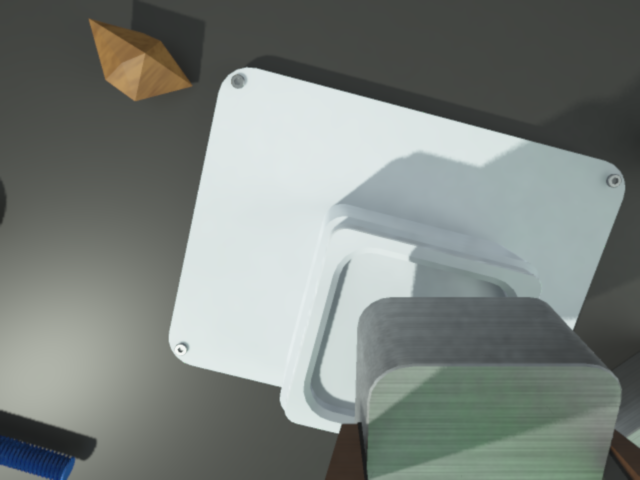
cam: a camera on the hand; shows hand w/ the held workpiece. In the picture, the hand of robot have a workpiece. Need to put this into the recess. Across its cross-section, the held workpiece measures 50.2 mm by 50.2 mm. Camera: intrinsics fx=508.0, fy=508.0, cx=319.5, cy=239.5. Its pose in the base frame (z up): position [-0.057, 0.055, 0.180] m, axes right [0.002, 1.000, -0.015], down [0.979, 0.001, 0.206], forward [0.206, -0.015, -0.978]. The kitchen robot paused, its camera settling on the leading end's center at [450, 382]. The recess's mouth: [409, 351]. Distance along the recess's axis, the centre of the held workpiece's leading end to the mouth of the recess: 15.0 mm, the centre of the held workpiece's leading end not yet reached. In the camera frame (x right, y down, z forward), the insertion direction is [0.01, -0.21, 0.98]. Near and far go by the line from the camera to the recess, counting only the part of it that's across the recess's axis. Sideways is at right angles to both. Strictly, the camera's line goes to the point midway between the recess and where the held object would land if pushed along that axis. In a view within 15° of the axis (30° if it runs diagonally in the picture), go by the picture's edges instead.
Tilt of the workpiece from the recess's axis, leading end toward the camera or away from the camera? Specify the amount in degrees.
7° toward
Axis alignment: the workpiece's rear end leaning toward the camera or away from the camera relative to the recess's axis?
away
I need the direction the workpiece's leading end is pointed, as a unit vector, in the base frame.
[-0.14, -0.01, -0.99]
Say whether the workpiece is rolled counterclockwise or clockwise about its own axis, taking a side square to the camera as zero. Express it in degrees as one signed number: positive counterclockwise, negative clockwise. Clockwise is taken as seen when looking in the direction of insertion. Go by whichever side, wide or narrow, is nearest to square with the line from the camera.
-23
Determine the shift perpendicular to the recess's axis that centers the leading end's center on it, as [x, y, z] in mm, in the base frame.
[-1.8, -8.5, 0.0]
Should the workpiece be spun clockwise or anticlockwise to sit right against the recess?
clockwise
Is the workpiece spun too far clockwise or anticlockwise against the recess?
anticlockwise
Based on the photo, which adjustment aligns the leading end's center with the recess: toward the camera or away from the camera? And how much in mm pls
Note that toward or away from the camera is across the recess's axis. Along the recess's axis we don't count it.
5 mm toward
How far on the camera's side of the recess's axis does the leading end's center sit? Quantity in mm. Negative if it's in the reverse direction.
-5
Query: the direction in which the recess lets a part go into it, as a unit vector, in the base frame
[0.00, 0.00, -1.00]
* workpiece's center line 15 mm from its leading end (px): [466, 420]
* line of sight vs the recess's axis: 26°
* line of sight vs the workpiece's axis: 38°
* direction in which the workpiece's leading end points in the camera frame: [0.00, -0.34, 0.94]
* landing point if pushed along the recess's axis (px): [438, 357]
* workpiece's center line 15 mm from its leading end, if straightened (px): [466, 413]
